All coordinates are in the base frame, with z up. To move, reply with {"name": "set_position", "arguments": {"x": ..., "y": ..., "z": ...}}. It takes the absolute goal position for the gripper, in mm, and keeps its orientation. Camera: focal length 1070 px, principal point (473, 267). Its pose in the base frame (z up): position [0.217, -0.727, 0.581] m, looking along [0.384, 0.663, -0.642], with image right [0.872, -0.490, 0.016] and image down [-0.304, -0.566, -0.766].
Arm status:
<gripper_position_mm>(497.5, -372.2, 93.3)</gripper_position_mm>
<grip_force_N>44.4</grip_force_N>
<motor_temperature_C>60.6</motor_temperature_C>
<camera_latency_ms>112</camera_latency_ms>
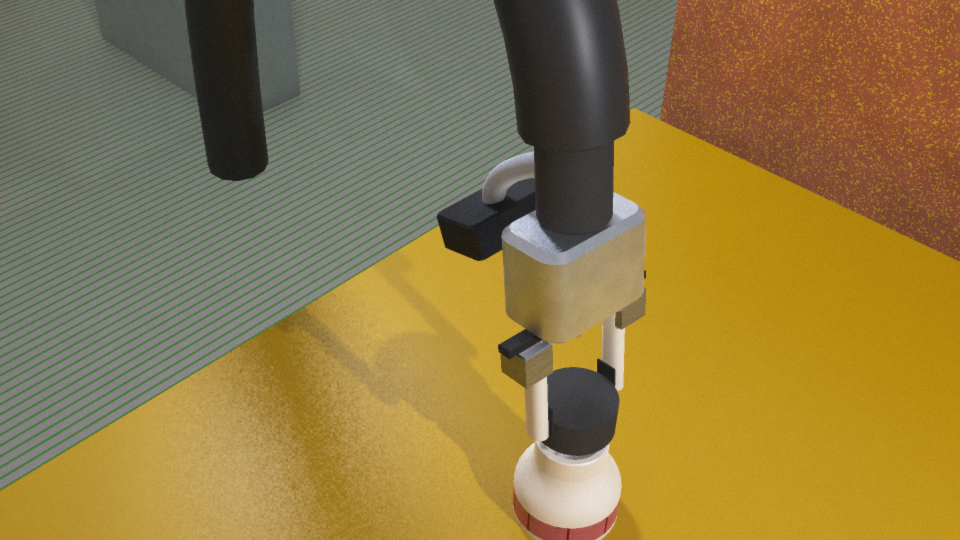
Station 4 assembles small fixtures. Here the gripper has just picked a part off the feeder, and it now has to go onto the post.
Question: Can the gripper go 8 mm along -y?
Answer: {"name": "set_position", "arguments": {"x": 497.5, "y": -380.2, "z": 93.3}}
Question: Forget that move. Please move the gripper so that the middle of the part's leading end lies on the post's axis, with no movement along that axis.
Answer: {"name": "set_position", "arguments": {"x": 497.7, "y": -372.2, "z": 93.3}}
